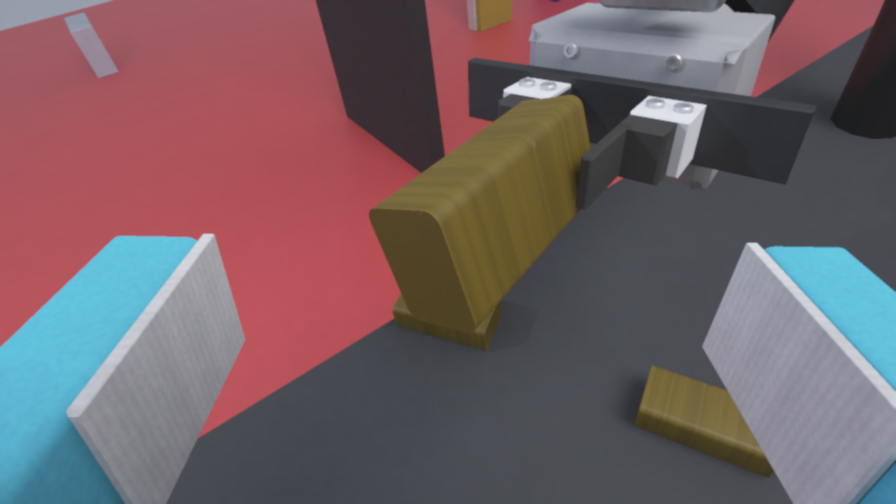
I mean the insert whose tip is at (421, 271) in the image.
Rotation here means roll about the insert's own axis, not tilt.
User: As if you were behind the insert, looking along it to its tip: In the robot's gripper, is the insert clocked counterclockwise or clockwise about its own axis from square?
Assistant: clockwise
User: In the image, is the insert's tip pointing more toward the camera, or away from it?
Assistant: toward
